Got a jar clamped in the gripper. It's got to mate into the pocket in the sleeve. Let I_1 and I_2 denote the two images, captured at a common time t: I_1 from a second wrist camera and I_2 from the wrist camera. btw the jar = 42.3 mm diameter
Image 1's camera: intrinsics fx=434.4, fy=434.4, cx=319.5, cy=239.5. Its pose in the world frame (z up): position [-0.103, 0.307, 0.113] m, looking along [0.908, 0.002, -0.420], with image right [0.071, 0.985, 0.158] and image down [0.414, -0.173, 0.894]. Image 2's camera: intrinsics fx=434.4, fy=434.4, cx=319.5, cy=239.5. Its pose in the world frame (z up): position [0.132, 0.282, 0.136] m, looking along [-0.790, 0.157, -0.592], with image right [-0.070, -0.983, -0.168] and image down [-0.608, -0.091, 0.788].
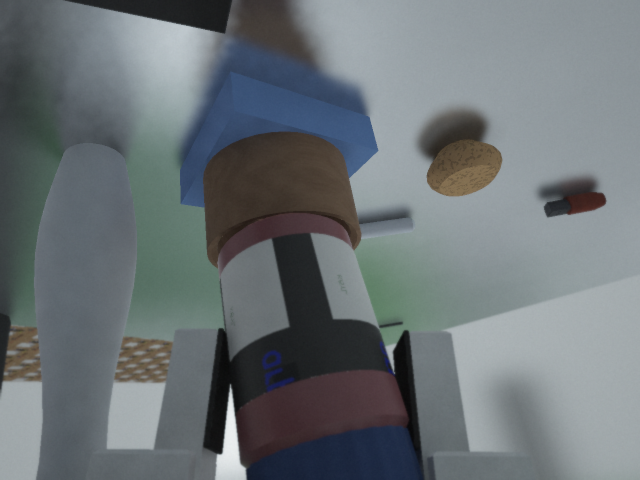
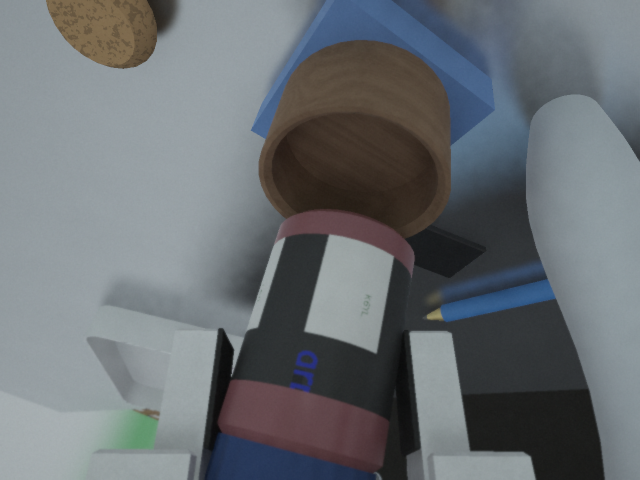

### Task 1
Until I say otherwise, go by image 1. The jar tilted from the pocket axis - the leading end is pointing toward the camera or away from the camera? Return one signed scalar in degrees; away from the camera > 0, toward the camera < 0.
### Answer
10
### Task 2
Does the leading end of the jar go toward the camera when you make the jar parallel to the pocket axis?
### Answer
yes
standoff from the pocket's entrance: 8.0 mm
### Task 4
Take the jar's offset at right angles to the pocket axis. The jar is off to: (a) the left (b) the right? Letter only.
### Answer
a
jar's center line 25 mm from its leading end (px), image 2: (328,319)
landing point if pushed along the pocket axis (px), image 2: (349,223)
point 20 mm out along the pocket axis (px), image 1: (293,301)
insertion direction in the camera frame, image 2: [0.17, -0.79, 0.59]
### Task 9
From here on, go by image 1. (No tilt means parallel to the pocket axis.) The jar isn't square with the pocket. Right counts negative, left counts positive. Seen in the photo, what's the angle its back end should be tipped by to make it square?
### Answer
4°
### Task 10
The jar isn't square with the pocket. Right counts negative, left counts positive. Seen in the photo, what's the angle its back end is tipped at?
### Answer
-4°
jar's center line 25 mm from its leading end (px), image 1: (299,321)
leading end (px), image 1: (284,251)
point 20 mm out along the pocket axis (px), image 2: (342,241)
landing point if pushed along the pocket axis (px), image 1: (281,229)
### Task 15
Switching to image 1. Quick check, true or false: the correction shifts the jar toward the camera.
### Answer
False
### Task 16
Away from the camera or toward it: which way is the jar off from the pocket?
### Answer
toward
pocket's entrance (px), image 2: (351,187)
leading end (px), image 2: (346,243)
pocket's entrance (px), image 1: (286,249)
